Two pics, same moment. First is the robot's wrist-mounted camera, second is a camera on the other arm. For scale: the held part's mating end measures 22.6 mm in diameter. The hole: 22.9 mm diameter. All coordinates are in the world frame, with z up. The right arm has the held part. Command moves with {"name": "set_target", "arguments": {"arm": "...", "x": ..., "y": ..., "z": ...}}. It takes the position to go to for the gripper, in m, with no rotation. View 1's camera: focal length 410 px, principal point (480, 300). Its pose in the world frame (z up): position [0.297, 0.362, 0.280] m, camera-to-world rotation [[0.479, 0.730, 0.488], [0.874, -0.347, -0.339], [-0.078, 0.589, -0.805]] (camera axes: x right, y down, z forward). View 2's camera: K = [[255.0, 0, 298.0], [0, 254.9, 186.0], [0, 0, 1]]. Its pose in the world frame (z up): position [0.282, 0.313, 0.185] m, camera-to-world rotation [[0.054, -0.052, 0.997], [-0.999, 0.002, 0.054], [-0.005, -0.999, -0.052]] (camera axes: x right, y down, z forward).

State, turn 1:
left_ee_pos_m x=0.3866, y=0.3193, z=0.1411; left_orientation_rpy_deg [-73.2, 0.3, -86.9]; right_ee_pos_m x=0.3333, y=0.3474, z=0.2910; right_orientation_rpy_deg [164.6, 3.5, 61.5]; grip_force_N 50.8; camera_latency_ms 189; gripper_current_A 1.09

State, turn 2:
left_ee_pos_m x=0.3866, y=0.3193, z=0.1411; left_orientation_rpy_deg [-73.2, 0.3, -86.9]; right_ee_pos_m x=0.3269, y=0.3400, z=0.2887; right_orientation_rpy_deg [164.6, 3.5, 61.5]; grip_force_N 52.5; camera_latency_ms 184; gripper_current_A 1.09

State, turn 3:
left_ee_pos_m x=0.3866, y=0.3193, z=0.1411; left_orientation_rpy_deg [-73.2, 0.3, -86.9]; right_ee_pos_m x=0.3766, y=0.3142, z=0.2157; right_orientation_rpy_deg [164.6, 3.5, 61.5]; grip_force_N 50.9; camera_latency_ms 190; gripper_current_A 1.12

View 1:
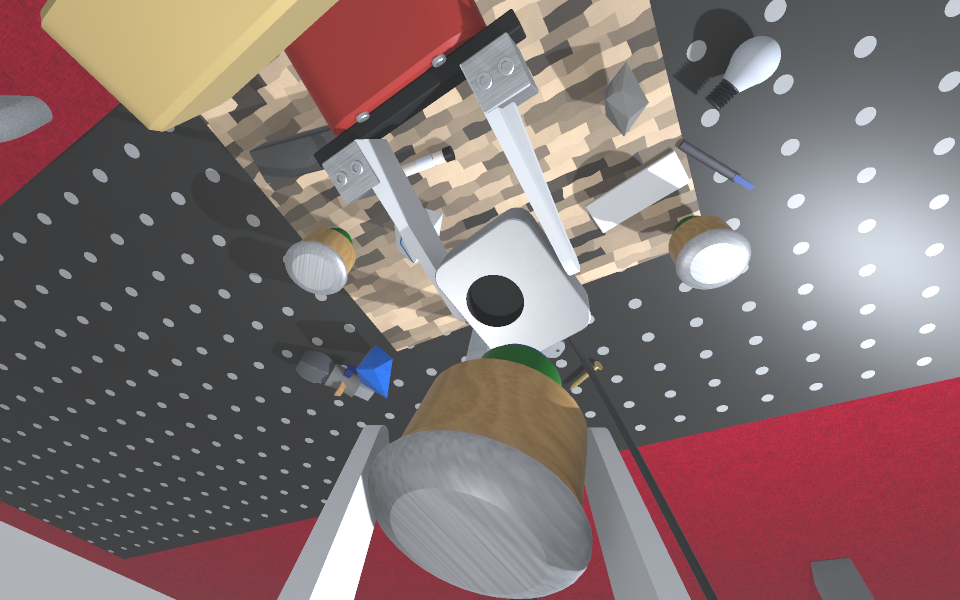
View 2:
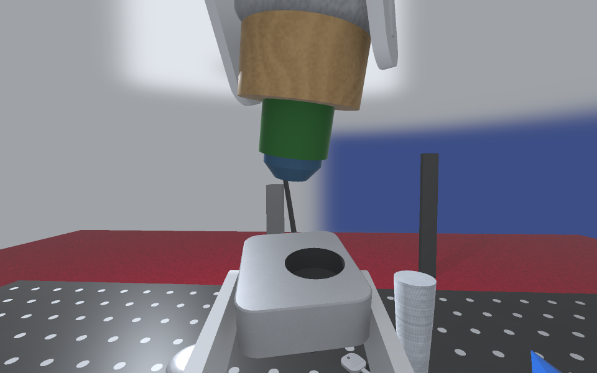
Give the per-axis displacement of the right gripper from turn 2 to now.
x=0.0497, y=-0.0258, z=-0.0730
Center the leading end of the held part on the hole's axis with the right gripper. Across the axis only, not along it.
{"name": "set_target", "arguments": {"arm": "right", "x": 0.3654, "y": 0.3049, "z": 0.2136}}
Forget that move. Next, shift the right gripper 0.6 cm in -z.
{"name": "set_target", "arguments": {"arm": "right", "x": 0.3766, "y": 0.3142, "z": 0.2097}}
